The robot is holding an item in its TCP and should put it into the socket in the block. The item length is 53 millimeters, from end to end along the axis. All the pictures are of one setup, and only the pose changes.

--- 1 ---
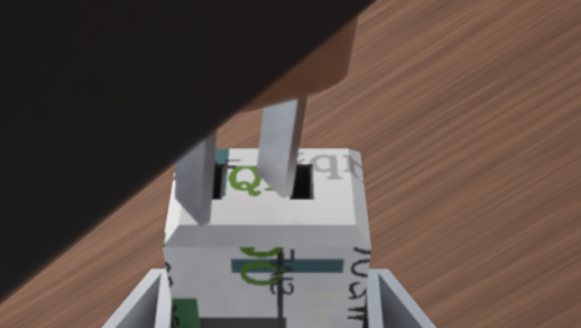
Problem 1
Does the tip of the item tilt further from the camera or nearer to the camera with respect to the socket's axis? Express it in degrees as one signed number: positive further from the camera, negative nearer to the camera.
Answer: -2
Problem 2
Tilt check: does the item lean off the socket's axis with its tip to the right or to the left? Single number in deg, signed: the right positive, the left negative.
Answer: -7
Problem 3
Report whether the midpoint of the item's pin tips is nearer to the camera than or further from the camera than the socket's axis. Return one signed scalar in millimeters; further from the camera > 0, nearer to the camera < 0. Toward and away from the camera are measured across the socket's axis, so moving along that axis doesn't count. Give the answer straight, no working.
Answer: -8.0
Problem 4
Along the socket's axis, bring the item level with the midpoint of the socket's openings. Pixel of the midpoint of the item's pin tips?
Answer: (235, 219)

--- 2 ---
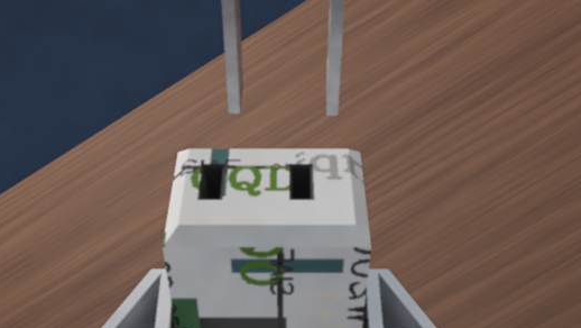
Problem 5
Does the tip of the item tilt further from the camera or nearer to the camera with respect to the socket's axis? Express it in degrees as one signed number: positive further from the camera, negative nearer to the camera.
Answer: 0
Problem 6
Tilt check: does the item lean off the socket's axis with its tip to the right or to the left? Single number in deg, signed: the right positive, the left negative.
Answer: 0
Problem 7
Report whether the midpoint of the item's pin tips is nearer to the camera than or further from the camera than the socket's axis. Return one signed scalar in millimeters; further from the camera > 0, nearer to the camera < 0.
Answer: 2.2
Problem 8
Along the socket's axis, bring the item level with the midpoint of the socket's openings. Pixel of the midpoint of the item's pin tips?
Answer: (283, 171)

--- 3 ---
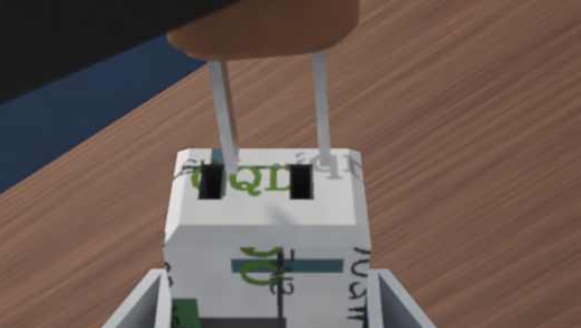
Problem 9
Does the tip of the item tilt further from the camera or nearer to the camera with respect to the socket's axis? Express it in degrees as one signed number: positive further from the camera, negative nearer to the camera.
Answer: -4
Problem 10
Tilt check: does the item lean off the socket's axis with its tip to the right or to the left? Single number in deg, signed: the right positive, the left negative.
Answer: 5
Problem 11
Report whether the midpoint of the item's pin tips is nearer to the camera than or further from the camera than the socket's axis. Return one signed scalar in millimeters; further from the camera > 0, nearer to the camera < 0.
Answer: -0.2
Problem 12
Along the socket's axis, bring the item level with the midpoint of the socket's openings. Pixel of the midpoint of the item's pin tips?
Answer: (279, 182)

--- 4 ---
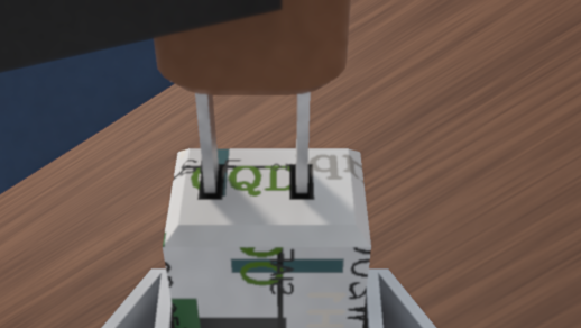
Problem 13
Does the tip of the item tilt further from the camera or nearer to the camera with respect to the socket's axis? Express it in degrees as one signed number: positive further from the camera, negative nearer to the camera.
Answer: 0
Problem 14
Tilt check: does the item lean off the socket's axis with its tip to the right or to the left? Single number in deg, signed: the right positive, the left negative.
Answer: 0
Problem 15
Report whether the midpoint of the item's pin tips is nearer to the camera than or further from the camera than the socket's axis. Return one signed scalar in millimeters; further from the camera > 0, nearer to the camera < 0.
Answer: 0.0
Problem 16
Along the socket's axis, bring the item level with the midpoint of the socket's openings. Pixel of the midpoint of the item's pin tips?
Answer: (256, 181)

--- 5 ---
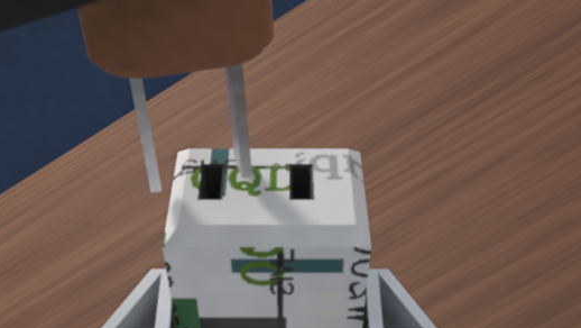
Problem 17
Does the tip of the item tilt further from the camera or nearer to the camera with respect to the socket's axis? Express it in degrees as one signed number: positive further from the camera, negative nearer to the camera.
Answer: -7
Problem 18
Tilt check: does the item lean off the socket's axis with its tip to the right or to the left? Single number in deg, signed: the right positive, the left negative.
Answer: 2
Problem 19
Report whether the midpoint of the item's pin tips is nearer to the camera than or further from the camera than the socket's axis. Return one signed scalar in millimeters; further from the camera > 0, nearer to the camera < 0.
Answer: 1.2
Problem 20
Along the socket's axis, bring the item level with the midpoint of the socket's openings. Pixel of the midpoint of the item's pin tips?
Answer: (199, 179)

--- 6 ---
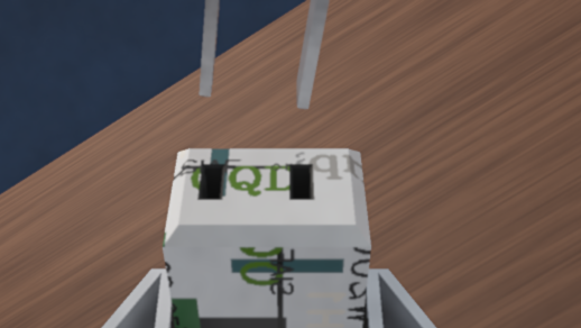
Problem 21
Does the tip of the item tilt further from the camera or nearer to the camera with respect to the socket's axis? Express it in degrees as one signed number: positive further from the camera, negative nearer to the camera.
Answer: 1
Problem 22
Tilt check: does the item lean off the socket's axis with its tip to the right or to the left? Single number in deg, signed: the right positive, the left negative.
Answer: -8
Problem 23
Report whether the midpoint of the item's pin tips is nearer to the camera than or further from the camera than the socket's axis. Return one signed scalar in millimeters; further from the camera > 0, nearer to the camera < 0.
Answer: 2.9
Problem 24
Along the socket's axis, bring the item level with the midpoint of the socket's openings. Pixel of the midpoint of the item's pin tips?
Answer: (257, 168)

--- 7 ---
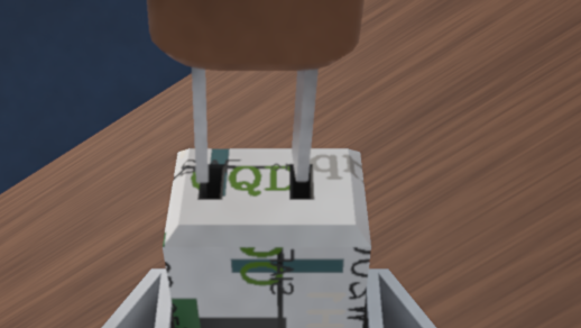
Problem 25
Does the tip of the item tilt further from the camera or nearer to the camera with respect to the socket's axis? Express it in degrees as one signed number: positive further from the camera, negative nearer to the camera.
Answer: 0
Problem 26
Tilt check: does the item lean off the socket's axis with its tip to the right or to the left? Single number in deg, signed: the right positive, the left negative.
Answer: -3
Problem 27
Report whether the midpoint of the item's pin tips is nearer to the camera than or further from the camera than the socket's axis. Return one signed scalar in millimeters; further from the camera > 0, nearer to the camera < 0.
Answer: -5.8
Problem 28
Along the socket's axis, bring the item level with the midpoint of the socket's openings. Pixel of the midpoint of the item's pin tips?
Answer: (252, 207)

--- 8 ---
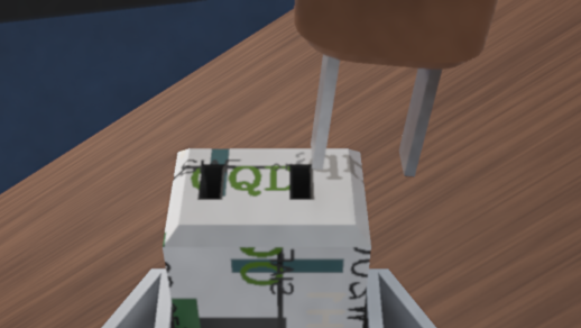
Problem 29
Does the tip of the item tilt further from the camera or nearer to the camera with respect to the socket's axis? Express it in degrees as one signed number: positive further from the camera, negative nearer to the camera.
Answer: -3
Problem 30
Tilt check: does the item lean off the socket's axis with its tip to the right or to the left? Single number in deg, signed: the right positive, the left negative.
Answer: -5
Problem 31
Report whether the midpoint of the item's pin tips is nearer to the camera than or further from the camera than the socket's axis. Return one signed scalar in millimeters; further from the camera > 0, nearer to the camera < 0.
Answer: 1.4
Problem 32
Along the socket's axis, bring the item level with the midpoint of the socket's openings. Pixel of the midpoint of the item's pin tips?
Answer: (360, 177)
